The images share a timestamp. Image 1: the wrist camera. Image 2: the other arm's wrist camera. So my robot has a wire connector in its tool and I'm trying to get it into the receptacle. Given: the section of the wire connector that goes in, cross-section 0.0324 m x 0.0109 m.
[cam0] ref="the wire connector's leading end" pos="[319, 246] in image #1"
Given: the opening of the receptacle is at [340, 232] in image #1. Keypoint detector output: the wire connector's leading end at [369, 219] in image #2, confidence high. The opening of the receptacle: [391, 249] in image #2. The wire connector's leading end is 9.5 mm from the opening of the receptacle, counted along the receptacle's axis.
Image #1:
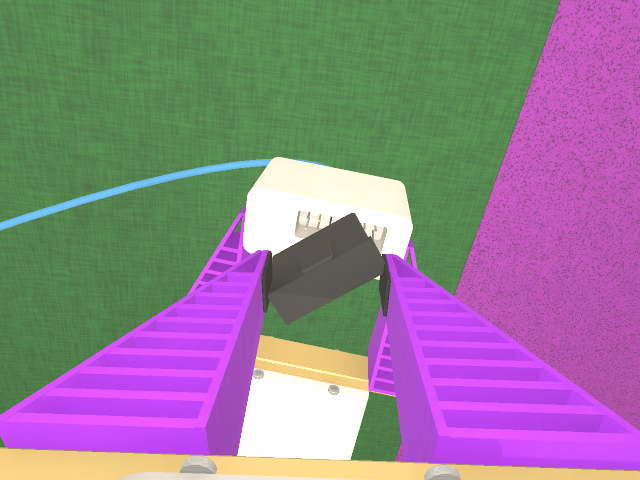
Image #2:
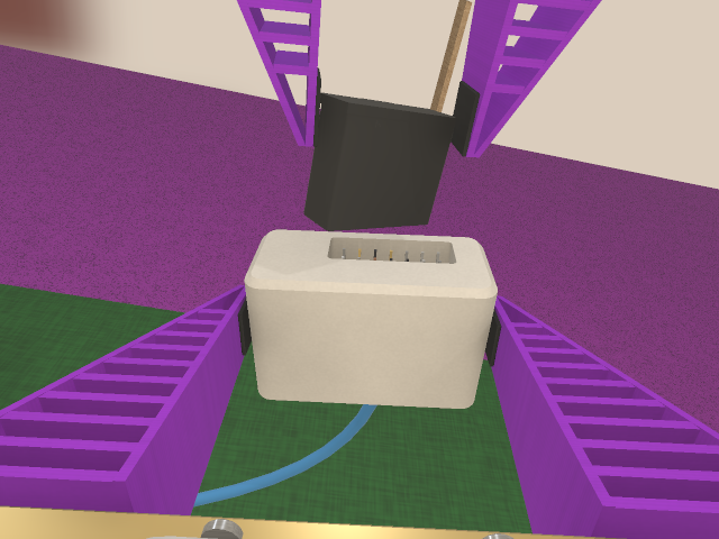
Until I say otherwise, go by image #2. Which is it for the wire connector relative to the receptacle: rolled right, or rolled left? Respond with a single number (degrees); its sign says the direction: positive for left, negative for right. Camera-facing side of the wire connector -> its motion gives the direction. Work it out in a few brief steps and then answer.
Across its leading end, its midline runs from [313, 222] to [415, 217]
Matched to the receptacle, that would run from [304, 206] to [432, 232]
So it's rolled about 39° right
=> -39

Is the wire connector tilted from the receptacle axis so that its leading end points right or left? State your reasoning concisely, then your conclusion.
Leading end at [369, 219]
20 mm back along its center line: [387, 139]
If it were straight, that would be at [372, 140]
The difference has a component of 14.7 px right
At about 4.39 px/mm, that's 14.7 / 4.39 = 3.3 mm
Its rear end leans asin(3.3 / 20) = 9° that way, so its leading end points left
=> left

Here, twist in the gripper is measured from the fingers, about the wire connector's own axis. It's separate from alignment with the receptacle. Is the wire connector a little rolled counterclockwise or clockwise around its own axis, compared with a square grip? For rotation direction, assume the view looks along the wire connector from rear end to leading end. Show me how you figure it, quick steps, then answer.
Across its leading end, its midline runs from [313, 222] to [415, 217]
Square in the fingers, that would run from [303, 209] to [430, 229]
So it's rolled about 30° counterclockwise
=> counterclockwise

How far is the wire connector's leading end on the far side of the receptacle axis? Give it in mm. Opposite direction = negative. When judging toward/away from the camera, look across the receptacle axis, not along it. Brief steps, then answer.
Image #2: leading end at [369, 219], receptacle at [391, 249]
Image #1: leading end at [319, 246], receptacle at [340, 232]
Let g be the gap along the axis, d the offset away from image #2's camera, and s the offset to the right in image #2
s ≈ -6.1 mm
In image #2 it looks 7.0 mm out along the axis: 0.86 g + 0.5 d + 0.01 s = 7.0
In image #1 it looks 5.9 mm out along the axis: 0.46 g - 0.89 d + 0.07 s = 5.9
Solving: g = 9.5 mm, d = -2.2 mm
=> -2.2

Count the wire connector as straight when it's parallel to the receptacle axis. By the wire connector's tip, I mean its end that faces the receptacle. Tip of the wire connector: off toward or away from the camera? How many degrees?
Toward, 9°

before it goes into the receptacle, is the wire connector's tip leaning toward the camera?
yes

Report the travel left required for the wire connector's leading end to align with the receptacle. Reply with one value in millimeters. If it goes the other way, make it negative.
-6.1

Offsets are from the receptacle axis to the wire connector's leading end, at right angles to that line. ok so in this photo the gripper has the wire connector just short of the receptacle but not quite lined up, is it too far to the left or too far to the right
too far to the left
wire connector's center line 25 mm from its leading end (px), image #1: [327, 279]
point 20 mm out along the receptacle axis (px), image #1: [336, 260]
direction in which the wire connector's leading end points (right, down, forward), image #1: [-0.09, -0.34, 0.93]
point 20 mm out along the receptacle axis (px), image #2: [396, 177]
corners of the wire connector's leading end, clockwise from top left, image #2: [301, 214], [402, 210], [429, 225], [326, 232]
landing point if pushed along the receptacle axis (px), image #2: [367, 253]
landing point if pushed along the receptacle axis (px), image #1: [322, 234]

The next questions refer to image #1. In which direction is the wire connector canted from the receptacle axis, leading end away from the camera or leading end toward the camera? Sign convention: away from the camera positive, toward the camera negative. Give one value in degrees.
8

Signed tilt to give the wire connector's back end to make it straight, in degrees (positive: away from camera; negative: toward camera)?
+8°
